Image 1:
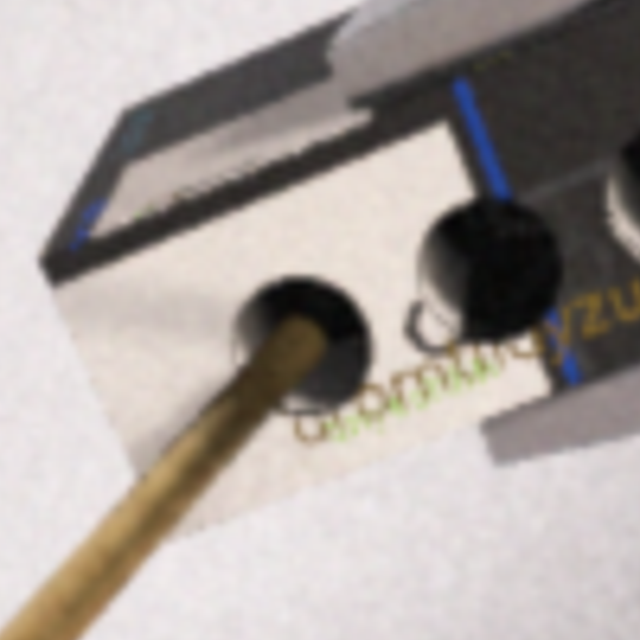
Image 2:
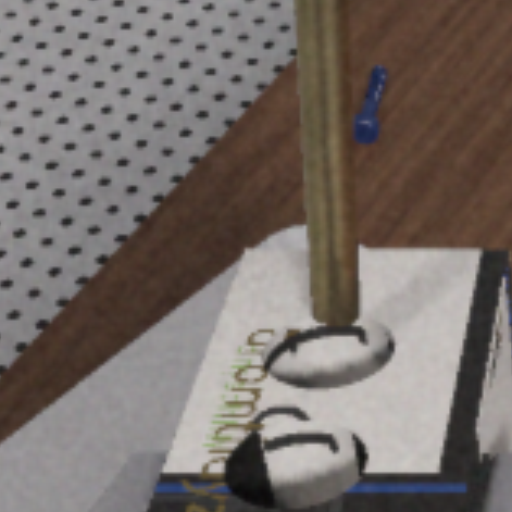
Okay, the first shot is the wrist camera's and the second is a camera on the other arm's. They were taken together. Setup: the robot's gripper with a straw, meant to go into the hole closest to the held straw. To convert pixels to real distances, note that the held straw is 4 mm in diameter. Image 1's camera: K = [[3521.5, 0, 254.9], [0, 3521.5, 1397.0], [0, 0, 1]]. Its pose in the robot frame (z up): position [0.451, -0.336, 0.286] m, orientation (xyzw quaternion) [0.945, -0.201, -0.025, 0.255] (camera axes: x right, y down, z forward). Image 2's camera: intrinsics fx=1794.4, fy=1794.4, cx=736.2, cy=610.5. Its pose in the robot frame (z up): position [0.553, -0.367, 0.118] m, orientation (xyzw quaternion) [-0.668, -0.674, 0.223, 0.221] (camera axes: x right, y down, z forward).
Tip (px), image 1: (297, 344)
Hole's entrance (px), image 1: (301, 348)
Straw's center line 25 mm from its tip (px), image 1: (219, 432)
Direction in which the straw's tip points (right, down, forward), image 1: [0.23, -0.50, 0.84]
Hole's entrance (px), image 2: (328, 350)
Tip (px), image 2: (336, 314)
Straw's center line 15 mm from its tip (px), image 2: (328, 146)
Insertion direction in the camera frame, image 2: [0.00, 0.73, 0.68]
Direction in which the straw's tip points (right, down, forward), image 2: [-0.09, 0.79, 0.61]
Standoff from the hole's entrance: 4 mm
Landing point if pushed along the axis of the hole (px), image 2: (343, 355)
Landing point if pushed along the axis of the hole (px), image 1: (302, 328)
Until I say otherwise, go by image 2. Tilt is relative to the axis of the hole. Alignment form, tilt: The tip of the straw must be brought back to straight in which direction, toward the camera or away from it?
The tip must be brought back 4° away from the camera.
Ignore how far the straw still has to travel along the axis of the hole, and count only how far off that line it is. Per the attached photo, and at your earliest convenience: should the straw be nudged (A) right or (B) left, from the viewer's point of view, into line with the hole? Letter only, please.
B
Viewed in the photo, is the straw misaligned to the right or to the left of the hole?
Right
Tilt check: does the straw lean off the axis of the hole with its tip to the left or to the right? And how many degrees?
Left, 7 degrees
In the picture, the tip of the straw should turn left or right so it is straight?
right
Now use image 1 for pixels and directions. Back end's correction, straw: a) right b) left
a
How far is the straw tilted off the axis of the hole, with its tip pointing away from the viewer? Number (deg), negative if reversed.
+1
